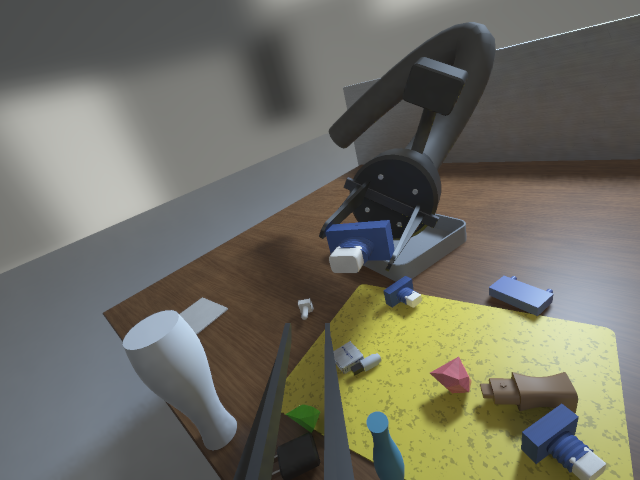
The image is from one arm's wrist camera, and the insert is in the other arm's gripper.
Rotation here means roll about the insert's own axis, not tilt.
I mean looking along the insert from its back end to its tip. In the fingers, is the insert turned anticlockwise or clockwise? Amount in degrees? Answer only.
32° clockwise

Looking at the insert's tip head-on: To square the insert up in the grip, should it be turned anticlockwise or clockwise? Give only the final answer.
clockwise

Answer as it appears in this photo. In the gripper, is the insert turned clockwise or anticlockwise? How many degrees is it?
32° anticlockwise
